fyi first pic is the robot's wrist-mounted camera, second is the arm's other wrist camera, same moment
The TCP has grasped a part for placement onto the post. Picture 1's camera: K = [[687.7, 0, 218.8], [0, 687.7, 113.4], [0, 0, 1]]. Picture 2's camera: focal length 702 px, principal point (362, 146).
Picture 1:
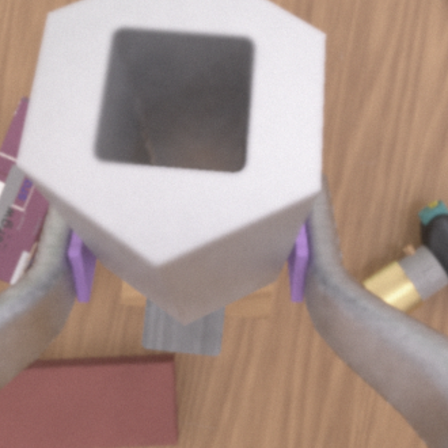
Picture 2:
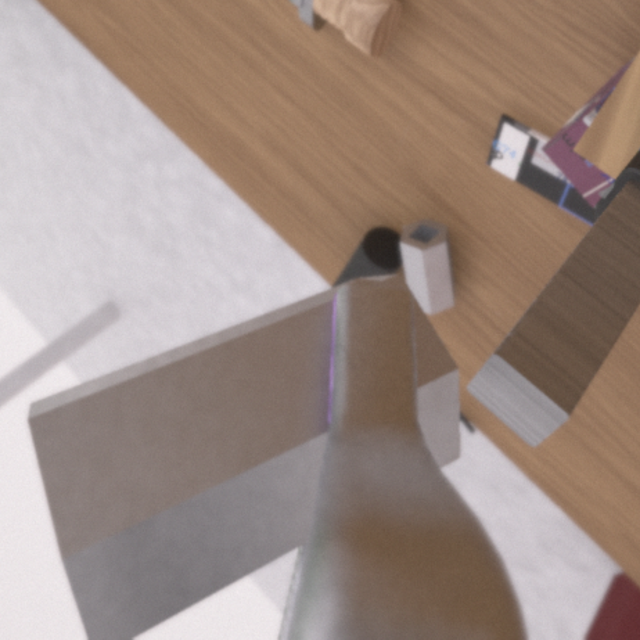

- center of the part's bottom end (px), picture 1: (194, 225)
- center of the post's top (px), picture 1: (184, 312)
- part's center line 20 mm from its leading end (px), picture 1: (189, 186)
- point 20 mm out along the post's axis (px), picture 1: (175, 353)
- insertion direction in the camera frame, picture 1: [0.01, 0.02, 1.00]
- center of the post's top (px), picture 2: (514, 401)
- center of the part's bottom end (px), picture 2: (406, 360)
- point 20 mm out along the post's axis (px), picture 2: (435, 513)
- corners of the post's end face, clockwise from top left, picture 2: (494, 352), (570, 416), (533, 448), (465, 388)
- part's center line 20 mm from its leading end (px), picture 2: (279, 418)
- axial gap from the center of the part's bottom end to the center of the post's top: 6.8 mm
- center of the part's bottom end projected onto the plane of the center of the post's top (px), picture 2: (433, 330)
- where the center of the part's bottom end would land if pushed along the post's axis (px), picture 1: (196, 219)

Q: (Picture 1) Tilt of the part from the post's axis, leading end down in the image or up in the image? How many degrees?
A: 21° down

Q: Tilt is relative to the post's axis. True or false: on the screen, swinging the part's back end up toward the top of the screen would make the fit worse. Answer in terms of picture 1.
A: True

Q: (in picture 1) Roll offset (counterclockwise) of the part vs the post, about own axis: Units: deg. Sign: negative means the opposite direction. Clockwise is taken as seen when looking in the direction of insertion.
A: 1

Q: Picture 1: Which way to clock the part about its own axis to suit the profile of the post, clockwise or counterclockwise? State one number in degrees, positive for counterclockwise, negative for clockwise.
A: -1

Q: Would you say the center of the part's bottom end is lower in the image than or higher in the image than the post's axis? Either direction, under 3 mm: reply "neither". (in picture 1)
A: higher

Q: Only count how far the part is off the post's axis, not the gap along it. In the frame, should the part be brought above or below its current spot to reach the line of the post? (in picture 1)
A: Below

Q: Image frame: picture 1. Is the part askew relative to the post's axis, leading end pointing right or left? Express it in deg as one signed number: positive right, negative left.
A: -1

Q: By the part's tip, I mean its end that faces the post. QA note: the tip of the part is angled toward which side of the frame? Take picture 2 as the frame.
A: Right

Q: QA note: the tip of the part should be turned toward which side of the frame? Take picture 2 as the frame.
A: Left
